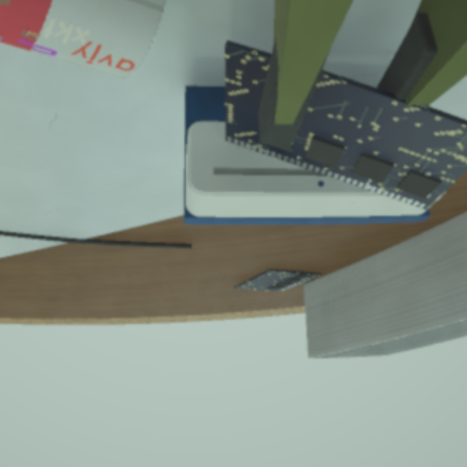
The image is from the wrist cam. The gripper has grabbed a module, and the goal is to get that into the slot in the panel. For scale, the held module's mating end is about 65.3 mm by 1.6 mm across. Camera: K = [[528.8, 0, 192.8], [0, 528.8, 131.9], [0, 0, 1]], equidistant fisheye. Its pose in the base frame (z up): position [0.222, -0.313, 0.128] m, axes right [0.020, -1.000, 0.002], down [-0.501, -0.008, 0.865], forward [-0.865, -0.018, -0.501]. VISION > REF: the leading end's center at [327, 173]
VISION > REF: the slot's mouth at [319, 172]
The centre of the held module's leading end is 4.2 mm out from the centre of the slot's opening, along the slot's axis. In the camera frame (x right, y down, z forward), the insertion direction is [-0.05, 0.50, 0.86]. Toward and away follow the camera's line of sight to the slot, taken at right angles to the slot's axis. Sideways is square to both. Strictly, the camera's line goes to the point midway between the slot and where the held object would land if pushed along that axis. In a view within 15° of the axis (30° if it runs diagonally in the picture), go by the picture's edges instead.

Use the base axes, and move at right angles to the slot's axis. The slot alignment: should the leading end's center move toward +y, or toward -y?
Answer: +y
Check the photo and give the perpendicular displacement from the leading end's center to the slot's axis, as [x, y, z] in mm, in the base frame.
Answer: [0.0, 1.1, -2.5]
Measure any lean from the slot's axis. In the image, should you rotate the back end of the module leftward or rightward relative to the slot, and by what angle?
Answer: Rightward, 3°
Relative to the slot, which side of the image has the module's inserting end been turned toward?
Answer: Right
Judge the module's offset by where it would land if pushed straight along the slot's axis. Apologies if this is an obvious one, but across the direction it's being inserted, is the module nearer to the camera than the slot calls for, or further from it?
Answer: nearer
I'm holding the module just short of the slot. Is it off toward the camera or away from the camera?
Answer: It's off toward the camera.
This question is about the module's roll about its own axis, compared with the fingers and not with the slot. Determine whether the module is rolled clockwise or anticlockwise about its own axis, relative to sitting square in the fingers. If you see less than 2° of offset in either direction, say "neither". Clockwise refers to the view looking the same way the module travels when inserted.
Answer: Clockwise
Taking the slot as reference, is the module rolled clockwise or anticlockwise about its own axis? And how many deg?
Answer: Clockwise, 23°
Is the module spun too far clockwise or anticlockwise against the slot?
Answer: clockwise
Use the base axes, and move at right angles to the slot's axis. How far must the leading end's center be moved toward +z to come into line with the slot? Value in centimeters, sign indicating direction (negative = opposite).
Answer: -0.3
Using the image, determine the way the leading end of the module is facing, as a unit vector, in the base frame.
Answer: [-0.99, -0.08, -0.07]
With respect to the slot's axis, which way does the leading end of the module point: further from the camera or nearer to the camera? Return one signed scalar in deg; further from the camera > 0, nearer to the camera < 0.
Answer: +7
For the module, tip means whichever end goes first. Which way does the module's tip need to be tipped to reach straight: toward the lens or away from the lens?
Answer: Toward the lens, by 7°.
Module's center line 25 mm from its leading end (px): [343, 138]
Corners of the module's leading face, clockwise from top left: [231, 138], [422, 204], [421, 209], [229, 142]
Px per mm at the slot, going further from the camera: 2.8
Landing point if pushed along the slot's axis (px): [323, 179]
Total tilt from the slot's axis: 7°
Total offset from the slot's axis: 0.3 cm
